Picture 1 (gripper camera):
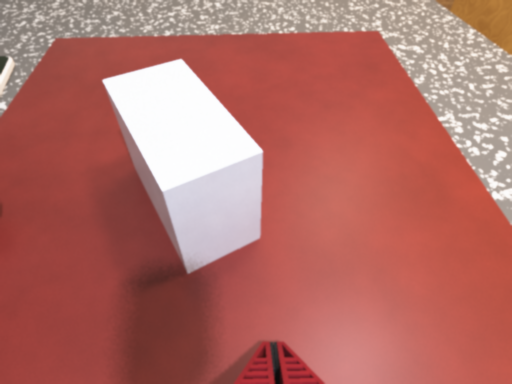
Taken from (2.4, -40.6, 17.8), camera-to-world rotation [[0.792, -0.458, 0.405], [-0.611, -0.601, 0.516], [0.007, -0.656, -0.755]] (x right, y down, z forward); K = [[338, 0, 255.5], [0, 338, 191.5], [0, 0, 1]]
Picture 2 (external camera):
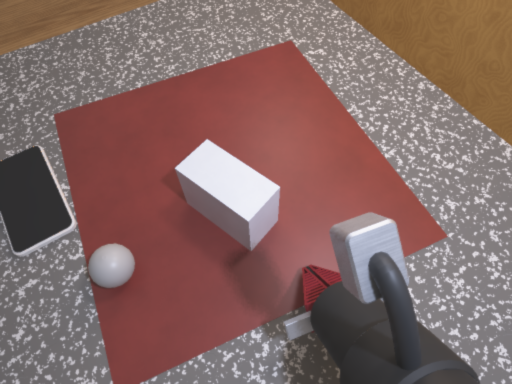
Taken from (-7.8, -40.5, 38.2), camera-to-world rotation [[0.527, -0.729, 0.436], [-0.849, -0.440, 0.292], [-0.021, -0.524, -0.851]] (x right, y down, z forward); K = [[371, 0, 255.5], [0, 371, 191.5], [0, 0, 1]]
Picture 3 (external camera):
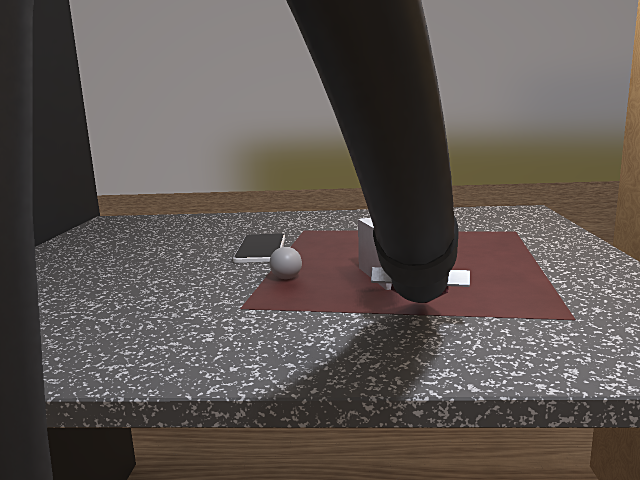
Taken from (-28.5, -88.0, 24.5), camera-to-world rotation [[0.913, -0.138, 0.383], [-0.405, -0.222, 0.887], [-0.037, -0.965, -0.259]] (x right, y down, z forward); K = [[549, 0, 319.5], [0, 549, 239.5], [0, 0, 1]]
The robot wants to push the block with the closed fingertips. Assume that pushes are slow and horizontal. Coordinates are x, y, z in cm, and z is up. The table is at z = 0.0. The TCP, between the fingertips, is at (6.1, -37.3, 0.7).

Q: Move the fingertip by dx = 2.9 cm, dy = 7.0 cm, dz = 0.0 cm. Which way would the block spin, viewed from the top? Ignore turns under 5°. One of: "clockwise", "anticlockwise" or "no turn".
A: anticlockwise
